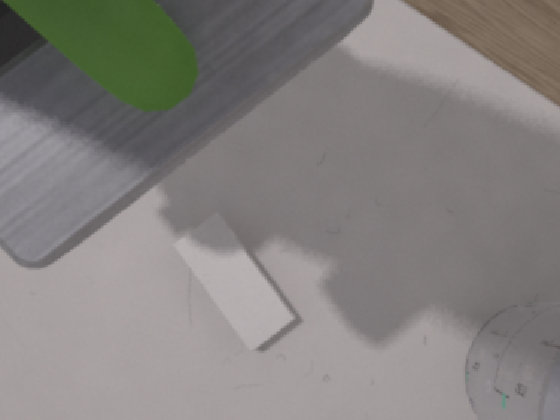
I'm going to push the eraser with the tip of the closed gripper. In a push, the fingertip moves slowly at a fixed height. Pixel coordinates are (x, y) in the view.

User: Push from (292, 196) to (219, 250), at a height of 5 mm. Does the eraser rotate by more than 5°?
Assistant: Yes
